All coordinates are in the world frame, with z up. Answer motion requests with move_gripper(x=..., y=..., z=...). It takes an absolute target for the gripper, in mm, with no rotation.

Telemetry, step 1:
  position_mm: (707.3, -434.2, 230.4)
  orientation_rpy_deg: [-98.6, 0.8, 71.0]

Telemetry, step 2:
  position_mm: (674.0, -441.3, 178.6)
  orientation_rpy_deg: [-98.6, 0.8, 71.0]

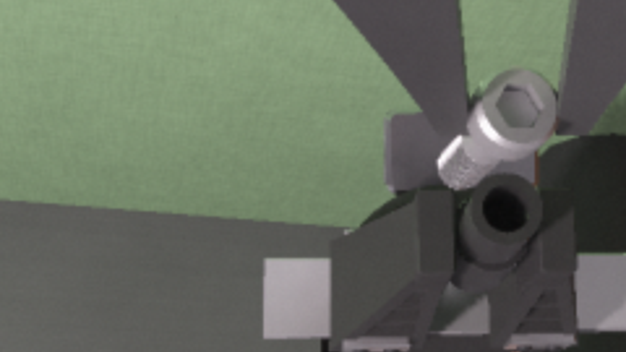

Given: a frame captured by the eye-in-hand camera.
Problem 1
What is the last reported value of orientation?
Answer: [-98.6, 0.8, 71.0]

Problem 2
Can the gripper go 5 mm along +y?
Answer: move_gripper(x=674.0, y=-436.3, z=178.6)

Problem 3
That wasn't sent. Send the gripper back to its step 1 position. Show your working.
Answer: Now at (674.0, -441.3, 178.6)
Move by (33.3, 7.1, 51.8)
x: 674.0 + 33.3 = 707.3
y: -441.3 + 7.1 = -434.2
z: 178.6 + 51.8 = 230.4
Answer: move_gripper(x=707.3, y=-434.2, z=230.4)
